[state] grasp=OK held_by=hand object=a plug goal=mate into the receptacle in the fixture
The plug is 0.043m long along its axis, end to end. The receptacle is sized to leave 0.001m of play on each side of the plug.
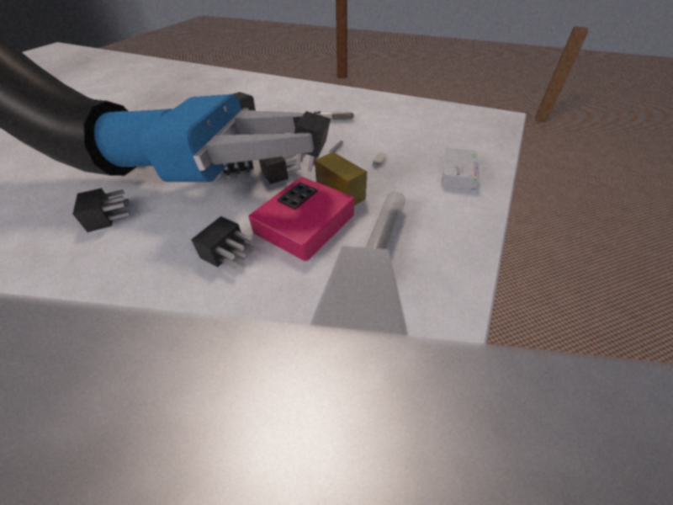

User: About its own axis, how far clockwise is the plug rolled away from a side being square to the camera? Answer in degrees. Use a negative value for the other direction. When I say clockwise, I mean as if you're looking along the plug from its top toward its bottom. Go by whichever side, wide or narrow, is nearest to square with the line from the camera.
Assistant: 9
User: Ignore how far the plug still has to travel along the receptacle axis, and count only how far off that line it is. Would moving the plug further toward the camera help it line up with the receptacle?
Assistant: Yes
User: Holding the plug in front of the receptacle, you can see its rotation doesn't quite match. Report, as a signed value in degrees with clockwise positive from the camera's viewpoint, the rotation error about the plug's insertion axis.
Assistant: -25 degrees
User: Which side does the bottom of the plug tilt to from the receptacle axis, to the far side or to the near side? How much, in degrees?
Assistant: 0°
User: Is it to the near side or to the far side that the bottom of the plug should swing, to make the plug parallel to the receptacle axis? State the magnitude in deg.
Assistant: 0°
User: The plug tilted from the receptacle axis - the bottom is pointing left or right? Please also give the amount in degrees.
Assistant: 15° left
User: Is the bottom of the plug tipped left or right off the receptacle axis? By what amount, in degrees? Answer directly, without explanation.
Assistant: 15° left
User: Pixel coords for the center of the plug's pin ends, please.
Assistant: (306, 163)
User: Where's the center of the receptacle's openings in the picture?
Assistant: (297, 194)
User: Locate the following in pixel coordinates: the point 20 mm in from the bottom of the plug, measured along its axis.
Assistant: (309, 144)
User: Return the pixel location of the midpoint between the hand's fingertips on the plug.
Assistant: (318, 132)
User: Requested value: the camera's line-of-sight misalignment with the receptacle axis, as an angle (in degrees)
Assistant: 54
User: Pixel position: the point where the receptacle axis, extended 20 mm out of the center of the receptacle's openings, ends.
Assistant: (295, 177)
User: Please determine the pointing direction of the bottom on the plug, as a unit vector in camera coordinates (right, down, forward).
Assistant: [-0.22, 0.70, 0.68]
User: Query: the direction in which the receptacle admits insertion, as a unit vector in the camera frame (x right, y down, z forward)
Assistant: [0.03, 0.68, 0.73]
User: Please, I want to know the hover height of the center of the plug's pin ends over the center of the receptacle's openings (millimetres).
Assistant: 26
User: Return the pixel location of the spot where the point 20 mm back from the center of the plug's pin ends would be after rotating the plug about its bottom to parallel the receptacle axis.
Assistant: (304, 144)
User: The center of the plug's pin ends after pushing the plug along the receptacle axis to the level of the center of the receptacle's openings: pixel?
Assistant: (308, 184)
